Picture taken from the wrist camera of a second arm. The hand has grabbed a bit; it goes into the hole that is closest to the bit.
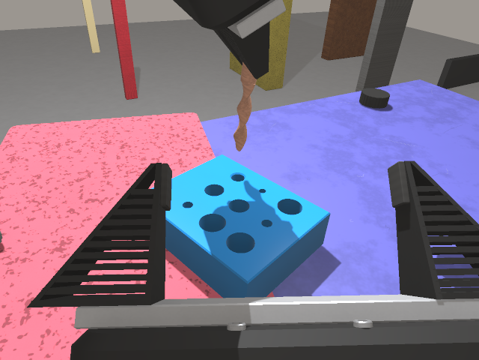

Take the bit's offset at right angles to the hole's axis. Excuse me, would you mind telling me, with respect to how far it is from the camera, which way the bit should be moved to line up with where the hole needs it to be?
Nearer the camera
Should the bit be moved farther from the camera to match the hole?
No
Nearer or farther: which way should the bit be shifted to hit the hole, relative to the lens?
Nearer
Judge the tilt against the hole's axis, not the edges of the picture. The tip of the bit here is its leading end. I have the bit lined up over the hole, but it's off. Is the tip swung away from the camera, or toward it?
Away from the camera.
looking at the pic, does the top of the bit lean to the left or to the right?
right
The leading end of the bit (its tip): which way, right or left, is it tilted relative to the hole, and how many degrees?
Left, 4°
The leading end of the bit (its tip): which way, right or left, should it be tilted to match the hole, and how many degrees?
Right, 4°
